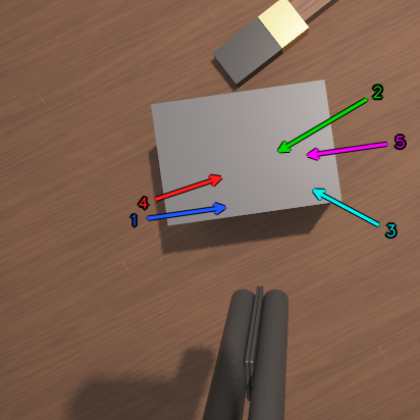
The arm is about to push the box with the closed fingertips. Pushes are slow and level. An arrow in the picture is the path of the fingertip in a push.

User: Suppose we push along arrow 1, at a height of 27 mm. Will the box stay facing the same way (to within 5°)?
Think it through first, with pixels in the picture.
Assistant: The push goes from (148, 218) to (223, 207).
In the picture, it goes mostly right.
The center of mass is at (252, 158).
The push's line passes below the center of mass.
Pushing right, below the center of mass, turns it counterclockwise.
Answer: No.
